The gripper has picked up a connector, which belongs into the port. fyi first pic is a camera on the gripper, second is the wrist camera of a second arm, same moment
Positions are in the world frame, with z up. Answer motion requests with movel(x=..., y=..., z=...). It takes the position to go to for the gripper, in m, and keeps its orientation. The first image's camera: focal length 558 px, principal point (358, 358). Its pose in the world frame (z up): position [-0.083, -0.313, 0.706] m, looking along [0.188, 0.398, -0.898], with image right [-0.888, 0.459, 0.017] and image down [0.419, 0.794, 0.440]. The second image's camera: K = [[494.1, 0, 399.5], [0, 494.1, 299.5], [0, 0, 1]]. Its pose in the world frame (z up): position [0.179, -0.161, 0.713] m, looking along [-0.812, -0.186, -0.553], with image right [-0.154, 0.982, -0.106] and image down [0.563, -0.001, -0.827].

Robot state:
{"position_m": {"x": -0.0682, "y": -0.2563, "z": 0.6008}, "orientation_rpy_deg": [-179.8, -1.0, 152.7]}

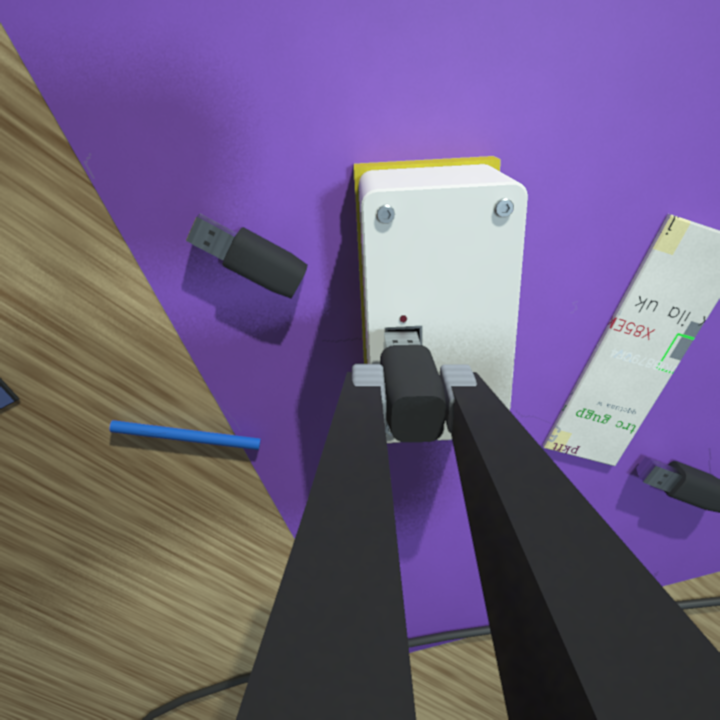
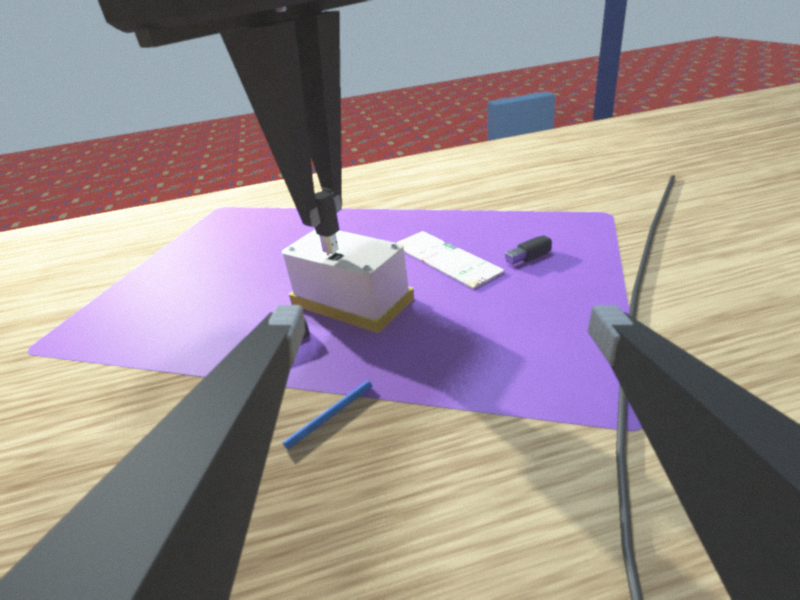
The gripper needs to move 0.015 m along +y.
movel(x=-0.0682, y=-0.2413, z=0.6008)

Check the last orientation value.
[-179.8, -1.0, 152.7]
